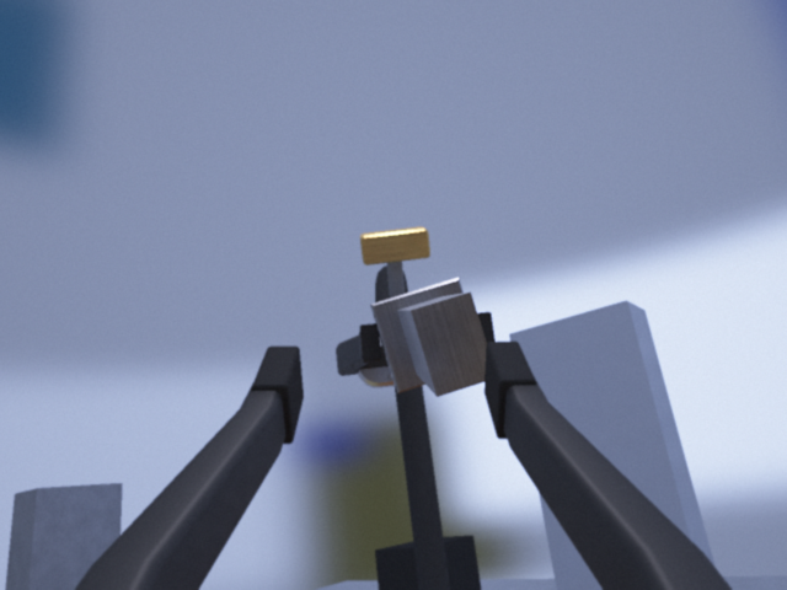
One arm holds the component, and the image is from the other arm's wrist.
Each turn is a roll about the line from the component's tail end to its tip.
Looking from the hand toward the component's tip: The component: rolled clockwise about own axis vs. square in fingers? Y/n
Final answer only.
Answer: yes

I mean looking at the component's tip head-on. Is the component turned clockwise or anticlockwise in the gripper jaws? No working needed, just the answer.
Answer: anticlockwise

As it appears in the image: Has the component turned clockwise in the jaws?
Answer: no

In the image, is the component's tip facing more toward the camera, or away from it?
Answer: toward
